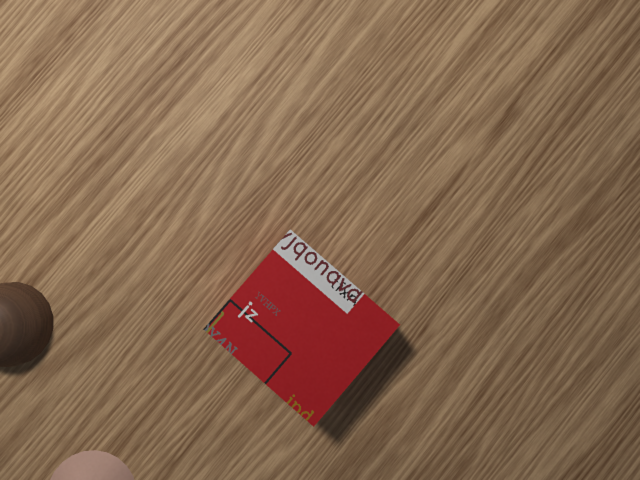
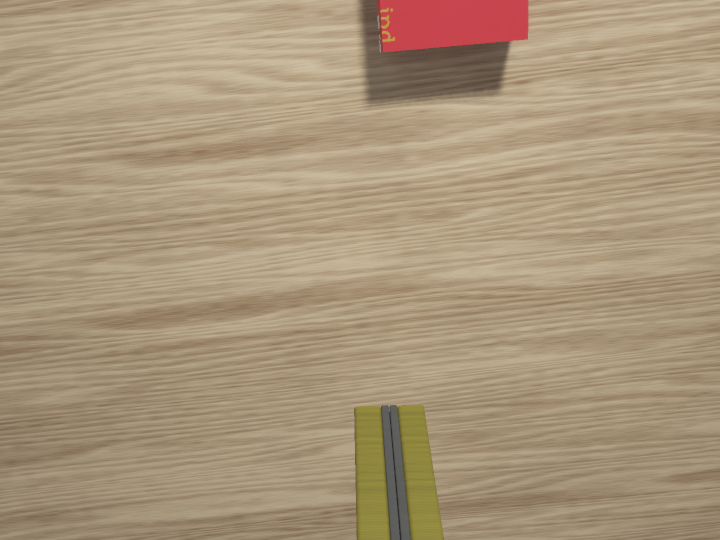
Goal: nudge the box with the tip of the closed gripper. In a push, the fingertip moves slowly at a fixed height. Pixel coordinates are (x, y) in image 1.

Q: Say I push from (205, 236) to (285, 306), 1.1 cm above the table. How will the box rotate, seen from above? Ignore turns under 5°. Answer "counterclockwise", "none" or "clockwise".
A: none
